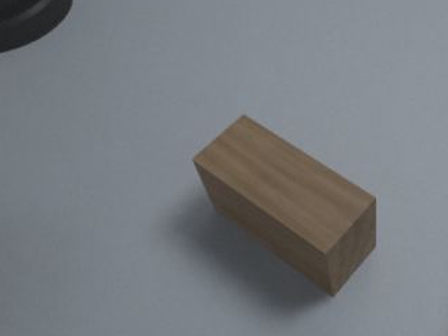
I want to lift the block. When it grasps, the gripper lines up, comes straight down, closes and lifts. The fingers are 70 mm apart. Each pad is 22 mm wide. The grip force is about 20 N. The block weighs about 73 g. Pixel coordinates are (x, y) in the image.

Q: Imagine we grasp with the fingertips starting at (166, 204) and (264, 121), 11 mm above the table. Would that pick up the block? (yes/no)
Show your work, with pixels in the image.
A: Way in: clear.
Between the pads: nothing. They close 3 mm to the side of it.
Answer: no
